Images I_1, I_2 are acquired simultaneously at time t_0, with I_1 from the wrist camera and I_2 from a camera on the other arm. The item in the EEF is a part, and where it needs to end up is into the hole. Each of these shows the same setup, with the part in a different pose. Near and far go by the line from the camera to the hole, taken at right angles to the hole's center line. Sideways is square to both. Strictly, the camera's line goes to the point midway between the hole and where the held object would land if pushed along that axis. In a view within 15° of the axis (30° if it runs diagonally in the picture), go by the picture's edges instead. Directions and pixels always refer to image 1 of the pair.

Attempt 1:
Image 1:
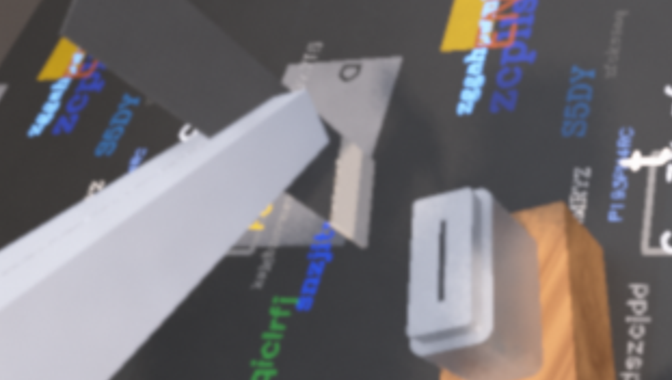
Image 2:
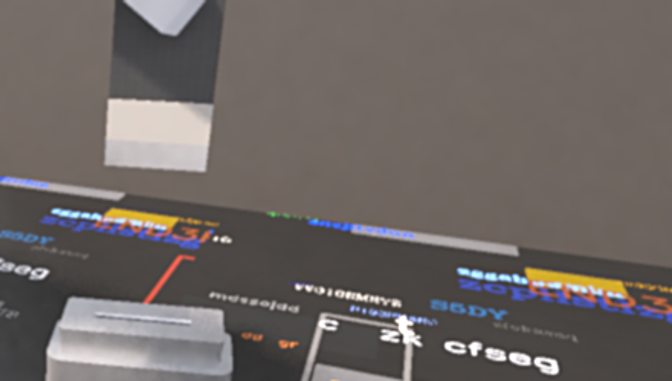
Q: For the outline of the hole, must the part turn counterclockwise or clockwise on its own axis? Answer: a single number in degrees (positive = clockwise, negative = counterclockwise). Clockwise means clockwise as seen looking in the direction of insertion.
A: 0
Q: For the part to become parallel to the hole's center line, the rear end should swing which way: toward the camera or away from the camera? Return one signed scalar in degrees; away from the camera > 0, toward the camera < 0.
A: 0

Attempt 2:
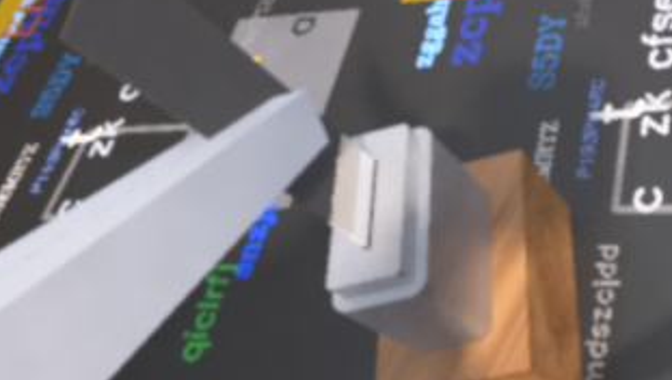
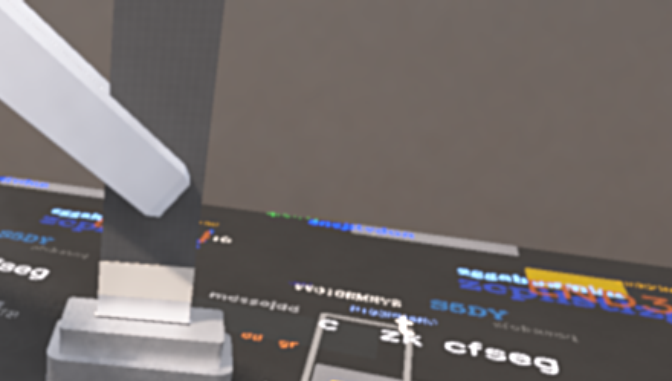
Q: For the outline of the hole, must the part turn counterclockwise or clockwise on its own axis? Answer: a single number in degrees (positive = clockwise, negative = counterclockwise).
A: 0
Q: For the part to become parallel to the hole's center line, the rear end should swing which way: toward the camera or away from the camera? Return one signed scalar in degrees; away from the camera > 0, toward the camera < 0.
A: 0
